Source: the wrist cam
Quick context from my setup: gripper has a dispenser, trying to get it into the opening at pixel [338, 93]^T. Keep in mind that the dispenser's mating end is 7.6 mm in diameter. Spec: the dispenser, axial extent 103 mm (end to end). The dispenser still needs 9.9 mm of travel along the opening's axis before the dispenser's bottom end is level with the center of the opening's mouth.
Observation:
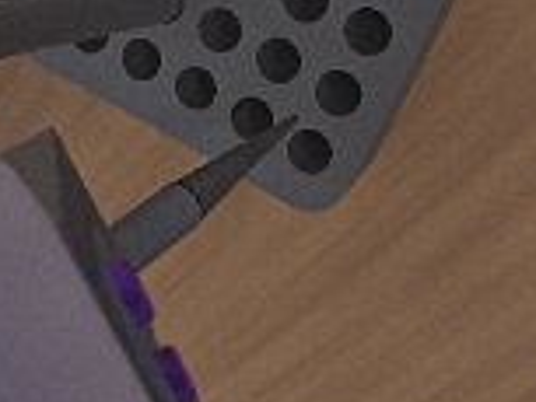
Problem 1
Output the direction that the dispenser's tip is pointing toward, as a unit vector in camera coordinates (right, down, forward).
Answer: [0.74, -0.56, 0.38]
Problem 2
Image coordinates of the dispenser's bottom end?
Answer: [295, 118]
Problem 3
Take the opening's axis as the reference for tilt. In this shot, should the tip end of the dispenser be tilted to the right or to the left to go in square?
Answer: It should be tilted to the left.
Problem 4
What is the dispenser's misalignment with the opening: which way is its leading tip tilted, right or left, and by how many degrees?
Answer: Right, 20 degrees
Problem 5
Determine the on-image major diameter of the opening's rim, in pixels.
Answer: 49 px
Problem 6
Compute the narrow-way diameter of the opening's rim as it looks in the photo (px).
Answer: 45 px
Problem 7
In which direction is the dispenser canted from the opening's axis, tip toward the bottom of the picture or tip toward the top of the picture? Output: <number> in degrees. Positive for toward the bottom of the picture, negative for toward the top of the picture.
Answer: -21
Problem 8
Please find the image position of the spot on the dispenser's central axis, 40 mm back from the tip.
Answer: [137, 239]
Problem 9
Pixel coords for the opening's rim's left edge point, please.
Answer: [315, 89]
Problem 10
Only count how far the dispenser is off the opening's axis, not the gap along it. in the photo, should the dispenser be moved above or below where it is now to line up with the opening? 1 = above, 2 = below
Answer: 1
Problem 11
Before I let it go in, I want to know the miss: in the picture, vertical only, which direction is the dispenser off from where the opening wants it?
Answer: Down
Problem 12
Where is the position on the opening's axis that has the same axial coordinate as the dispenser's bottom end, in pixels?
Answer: [325, 101]
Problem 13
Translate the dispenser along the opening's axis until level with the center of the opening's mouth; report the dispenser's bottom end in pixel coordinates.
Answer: [310, 108]
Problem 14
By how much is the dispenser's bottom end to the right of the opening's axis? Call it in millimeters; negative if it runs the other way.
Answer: -5
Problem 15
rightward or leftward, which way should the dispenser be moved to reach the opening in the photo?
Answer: rightward
